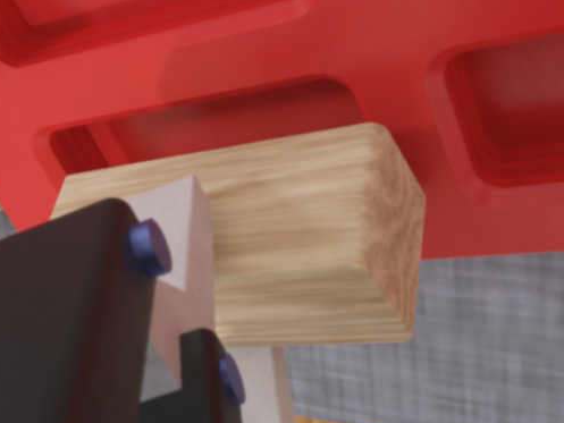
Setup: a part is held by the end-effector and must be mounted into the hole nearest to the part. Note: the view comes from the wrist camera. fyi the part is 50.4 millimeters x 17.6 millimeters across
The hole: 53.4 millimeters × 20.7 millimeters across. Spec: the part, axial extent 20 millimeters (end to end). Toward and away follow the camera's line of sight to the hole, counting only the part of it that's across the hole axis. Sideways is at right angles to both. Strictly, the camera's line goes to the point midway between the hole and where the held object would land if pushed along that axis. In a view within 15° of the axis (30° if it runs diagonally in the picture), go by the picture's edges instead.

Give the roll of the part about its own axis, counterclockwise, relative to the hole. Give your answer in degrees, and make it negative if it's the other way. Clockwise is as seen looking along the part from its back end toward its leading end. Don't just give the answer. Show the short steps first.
Across its leading end, its midline runs from [94, 208] to [407, 162]
Matched to the hole, that would run from [94, 208] to [407, 162]
So it's rolled about 0°
Answer: 0
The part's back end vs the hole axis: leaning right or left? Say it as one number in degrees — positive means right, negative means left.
+14
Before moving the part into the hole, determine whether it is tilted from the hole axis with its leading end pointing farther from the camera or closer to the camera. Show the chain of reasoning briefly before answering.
If it were straight, the part would be seen about 45° from end-on
It's seen about 56° from end-on
Its back end leans 56 - 45 = 11° farther from the camera, so its leading end points closer to the camera
Answer: Closer
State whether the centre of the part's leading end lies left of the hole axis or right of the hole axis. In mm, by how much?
Right, 5.4 mm
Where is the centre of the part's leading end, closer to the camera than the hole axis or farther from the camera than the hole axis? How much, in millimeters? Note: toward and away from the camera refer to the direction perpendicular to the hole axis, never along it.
Closer, 5.6 mm
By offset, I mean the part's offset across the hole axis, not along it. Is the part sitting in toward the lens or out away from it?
in
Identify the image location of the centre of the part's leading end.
[233, 188]
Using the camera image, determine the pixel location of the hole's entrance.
[199, 171]
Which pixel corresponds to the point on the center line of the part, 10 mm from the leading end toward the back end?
[219, 248]
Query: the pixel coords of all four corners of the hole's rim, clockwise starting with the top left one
[35, 140], [342, 82], [391, 208], [94, 237]
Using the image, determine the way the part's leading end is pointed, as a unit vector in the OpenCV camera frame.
[0.22, -0.80, 0.55]
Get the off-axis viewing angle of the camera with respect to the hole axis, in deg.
45 degrees
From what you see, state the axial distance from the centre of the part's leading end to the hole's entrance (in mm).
5.0 mm
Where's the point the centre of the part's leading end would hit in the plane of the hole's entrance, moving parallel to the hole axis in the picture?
[245, 167]
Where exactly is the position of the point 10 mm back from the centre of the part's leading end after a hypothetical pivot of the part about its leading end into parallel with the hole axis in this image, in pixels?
[207, 234]
